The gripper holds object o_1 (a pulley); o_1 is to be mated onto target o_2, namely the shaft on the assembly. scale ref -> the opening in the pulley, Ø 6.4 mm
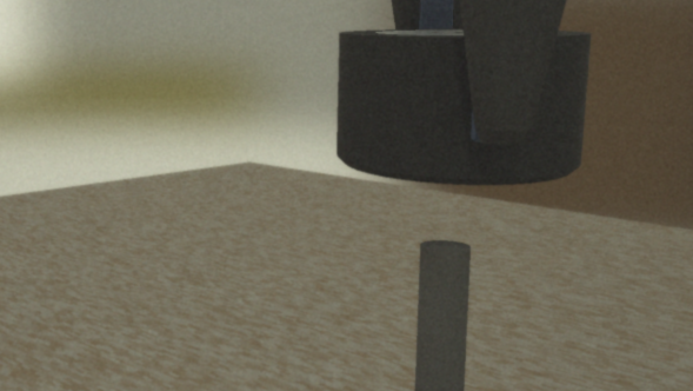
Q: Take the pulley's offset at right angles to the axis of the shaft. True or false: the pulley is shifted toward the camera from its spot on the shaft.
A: False
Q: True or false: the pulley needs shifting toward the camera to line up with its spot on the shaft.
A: True
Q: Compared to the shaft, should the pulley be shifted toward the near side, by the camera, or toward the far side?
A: Toward the near side, 1 mm.
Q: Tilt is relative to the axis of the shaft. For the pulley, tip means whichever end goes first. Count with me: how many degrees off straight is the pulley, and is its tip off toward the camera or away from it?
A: 2.6 degrees, away from the camera.
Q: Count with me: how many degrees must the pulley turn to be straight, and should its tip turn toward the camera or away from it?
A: 2.6 degrees, toward the camera.
